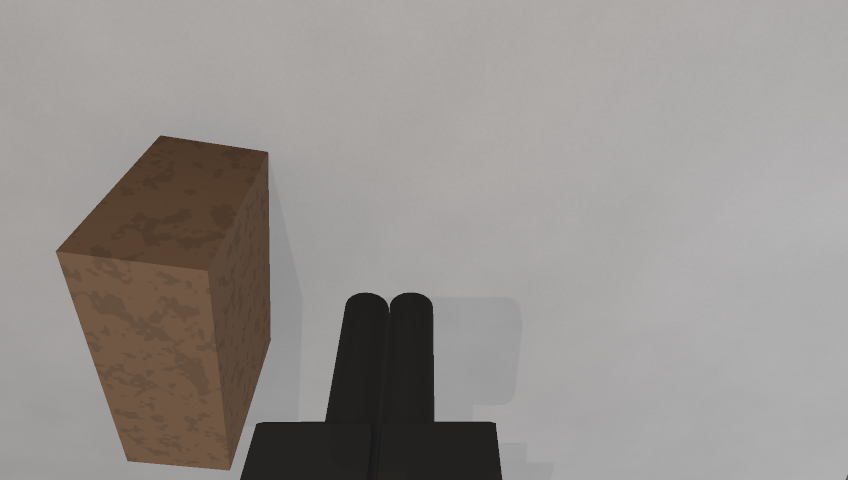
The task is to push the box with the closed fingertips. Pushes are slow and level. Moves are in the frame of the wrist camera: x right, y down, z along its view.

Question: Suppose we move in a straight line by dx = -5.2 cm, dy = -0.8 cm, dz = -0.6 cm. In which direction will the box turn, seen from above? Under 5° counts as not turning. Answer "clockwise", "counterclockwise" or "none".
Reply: counterclockwise
